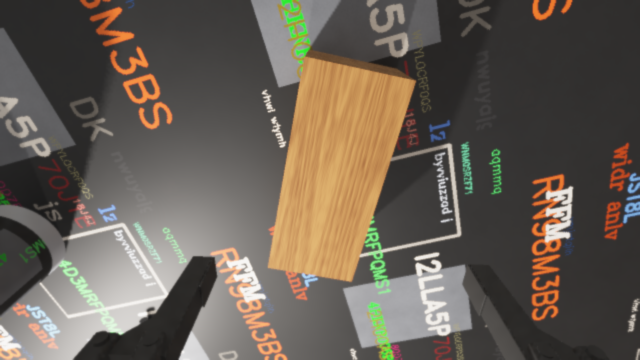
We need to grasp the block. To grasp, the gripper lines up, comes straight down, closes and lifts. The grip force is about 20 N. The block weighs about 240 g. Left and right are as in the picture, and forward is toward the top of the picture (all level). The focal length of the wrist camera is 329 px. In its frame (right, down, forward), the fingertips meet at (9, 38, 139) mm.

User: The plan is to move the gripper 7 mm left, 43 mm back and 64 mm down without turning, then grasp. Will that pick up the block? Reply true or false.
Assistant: false
